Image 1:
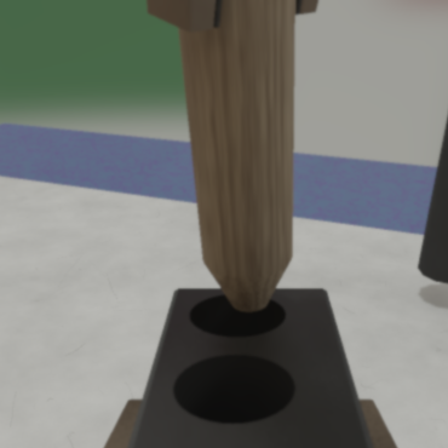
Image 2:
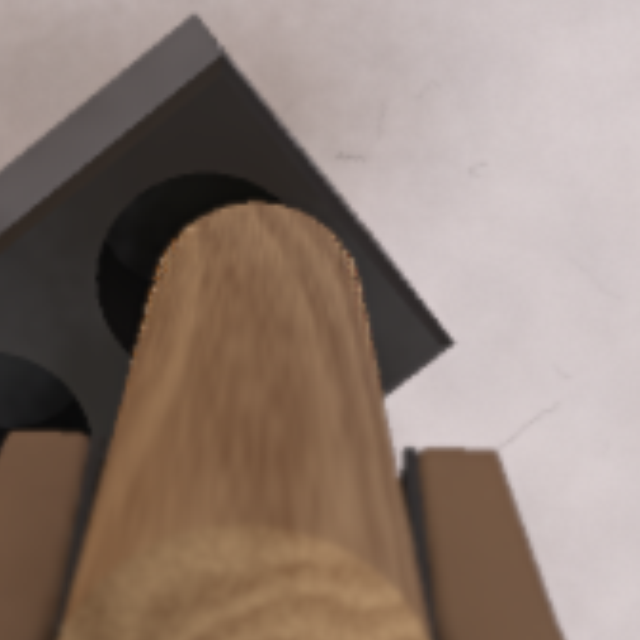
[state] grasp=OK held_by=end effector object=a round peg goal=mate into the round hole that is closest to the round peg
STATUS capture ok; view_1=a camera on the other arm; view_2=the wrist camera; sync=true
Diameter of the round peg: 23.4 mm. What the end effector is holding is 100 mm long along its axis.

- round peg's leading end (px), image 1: (249, 302)
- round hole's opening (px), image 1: (237, 313)
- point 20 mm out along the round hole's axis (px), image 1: (236, 240)
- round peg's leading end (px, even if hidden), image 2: (257, 273)
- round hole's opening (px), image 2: (205, 279)
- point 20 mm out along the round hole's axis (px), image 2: (216, 323)
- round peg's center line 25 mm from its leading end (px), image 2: (255, 335)
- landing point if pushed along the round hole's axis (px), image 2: (257, 271)
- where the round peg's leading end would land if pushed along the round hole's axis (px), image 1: (249, 305)
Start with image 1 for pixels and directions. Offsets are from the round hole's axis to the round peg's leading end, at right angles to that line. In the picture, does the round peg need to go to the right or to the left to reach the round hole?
It needs to go to the left.
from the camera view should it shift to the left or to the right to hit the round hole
to the left
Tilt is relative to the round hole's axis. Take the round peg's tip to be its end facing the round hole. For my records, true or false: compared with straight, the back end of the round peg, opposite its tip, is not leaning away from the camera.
True
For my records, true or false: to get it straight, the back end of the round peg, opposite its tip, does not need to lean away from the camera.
False
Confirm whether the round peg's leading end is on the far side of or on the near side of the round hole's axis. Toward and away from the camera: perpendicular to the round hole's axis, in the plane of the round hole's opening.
far side
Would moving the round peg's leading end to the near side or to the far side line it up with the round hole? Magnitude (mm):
near side, 5 mm
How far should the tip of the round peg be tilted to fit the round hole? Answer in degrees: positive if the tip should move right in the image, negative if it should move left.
-2.4°
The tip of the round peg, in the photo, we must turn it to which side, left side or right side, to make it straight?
left
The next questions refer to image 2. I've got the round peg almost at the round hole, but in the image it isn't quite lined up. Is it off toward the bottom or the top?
top
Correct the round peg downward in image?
Yes
